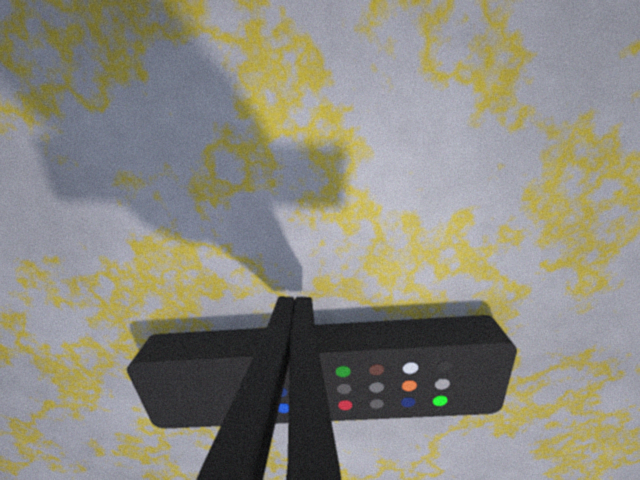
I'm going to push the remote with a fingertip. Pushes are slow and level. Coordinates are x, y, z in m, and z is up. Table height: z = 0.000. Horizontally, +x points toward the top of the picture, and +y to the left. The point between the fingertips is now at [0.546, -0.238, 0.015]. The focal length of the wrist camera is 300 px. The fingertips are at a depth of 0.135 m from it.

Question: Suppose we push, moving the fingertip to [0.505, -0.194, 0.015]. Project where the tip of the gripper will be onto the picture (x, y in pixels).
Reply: [211, 374]

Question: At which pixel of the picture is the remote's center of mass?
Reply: [320, 373]

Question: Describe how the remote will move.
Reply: It slides, and turns counterclockwise by about 15° (seen from above).

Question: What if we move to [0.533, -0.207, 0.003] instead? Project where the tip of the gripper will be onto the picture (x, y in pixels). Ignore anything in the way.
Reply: [236, 316]

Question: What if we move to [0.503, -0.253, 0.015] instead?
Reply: [327, 379]

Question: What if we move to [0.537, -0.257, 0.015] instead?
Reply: [336, 327]

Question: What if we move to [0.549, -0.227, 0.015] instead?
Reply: [269, 304]
